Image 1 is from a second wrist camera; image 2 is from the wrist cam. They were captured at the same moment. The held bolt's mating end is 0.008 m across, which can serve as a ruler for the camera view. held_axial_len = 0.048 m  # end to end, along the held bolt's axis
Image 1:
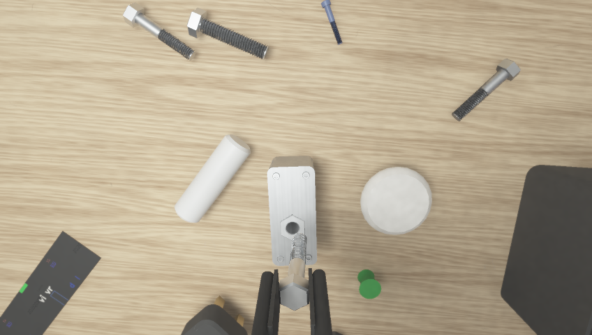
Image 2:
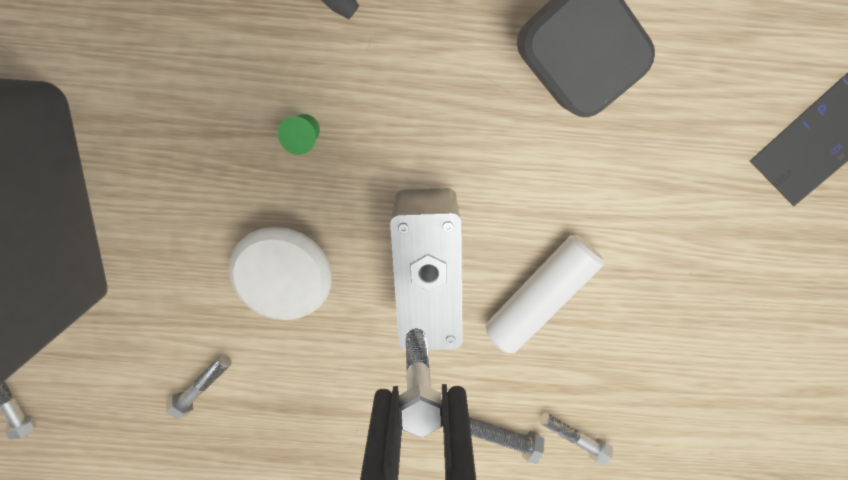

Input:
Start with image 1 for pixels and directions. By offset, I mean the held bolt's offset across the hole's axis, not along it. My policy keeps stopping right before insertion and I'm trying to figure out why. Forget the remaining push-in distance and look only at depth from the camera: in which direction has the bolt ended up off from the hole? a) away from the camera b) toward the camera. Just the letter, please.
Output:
b

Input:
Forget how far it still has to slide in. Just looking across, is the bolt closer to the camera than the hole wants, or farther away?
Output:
closer

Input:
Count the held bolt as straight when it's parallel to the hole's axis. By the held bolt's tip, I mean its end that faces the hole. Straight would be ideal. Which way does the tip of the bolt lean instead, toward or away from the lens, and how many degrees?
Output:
Toward the lens, 5°

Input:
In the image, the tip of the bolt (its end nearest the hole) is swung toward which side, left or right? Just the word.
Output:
right

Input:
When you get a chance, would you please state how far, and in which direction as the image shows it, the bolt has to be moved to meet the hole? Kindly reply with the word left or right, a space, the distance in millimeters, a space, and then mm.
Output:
left 5 mm

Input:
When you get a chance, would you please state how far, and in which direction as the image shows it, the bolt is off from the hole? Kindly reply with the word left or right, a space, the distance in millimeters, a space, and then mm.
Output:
right 5 mm

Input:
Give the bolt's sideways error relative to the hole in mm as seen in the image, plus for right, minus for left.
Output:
+5 mm
